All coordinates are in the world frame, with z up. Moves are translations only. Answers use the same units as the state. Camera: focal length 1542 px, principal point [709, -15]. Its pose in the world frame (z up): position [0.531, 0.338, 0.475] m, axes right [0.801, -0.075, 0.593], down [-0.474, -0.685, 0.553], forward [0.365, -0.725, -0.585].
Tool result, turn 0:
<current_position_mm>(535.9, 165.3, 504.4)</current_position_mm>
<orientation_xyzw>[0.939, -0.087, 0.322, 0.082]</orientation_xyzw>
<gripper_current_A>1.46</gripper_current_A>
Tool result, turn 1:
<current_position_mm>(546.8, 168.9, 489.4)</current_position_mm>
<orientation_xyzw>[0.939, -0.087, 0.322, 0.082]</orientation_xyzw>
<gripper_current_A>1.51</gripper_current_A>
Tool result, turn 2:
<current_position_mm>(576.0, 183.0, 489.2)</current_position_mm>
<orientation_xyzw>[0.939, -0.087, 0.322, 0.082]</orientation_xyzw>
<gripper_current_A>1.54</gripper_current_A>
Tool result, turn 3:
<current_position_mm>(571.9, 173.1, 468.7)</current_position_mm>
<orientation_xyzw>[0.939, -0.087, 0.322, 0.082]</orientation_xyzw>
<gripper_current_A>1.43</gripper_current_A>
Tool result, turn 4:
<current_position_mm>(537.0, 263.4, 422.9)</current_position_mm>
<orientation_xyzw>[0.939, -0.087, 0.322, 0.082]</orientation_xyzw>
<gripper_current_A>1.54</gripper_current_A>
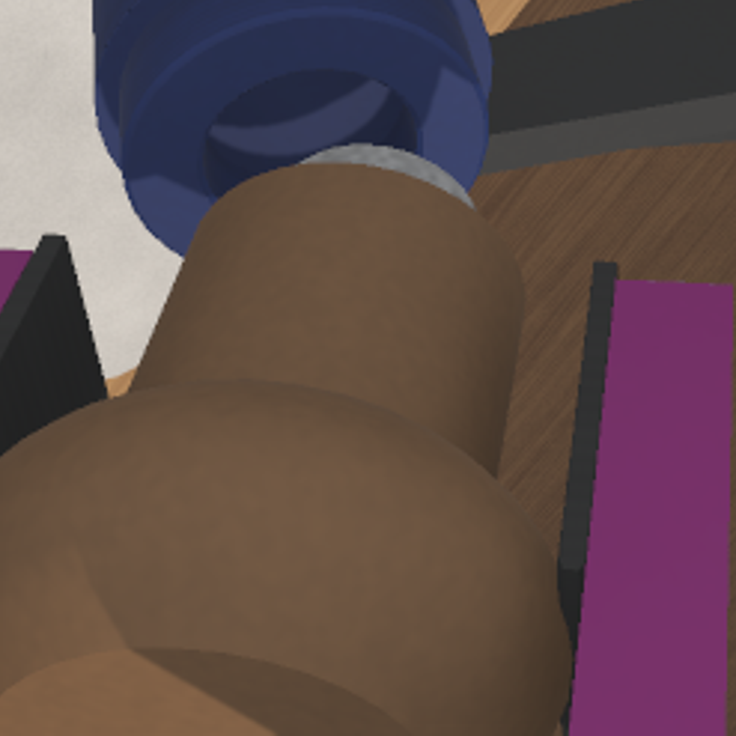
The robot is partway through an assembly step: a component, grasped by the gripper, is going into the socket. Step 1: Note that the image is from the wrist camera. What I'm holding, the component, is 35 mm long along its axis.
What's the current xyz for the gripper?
(537.0, 263.4, 422.9)

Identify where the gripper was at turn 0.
(535.9, 165.3, 504.4)

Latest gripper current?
1.54 A

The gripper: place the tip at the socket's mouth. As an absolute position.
(536.2, 262.8, 415.1)

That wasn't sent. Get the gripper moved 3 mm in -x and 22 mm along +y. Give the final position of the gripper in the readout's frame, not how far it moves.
(534.0, 285.4, 422.9)
